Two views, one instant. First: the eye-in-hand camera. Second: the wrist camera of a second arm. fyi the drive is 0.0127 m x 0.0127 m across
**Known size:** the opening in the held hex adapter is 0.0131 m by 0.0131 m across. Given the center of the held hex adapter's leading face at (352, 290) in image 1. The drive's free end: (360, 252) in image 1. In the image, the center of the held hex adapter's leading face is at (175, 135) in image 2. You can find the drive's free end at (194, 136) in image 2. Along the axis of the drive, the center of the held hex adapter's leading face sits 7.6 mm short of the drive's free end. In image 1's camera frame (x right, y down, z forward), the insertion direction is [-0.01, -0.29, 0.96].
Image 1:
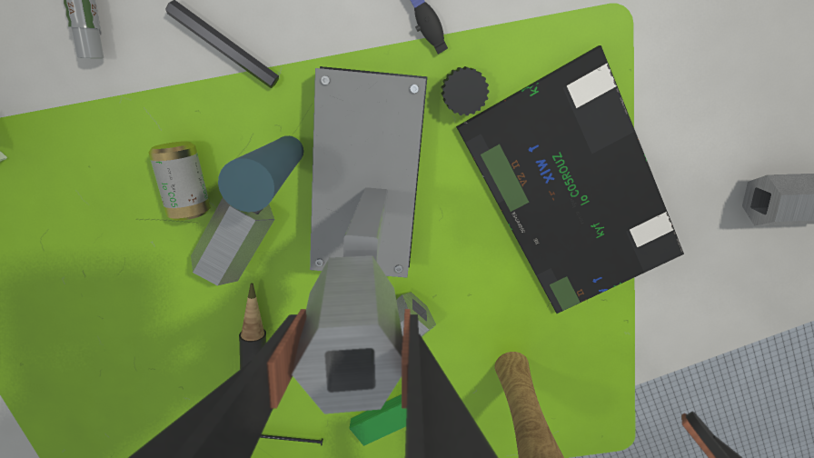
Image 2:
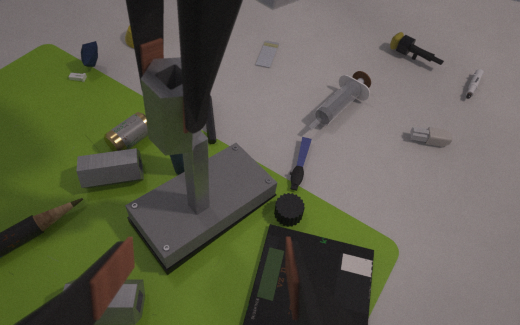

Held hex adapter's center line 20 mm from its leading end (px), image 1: (351, 317)
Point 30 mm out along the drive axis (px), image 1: (350, 285)
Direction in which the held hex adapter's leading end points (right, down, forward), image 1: [-0.12, -0.30, 0.95]
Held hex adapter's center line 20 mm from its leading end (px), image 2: (174, 114)
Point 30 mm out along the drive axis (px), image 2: (192, 101)
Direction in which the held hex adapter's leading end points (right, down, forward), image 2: [-0.16, 0.54, 0.82]
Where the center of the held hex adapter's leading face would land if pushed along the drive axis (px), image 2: (176, 144)
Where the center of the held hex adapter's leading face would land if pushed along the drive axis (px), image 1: (354, 281)
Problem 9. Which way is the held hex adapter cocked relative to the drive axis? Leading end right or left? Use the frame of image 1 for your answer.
Left
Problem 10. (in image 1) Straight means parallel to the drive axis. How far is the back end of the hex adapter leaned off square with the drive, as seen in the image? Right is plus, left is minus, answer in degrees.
6°
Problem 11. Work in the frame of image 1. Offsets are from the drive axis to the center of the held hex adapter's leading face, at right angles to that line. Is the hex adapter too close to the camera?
No.
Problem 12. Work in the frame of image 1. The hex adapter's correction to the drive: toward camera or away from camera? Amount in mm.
Toward camera, 12.3 mm.
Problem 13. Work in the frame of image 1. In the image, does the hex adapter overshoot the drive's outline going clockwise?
No.
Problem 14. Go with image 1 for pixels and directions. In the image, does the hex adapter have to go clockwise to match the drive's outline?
Yes.
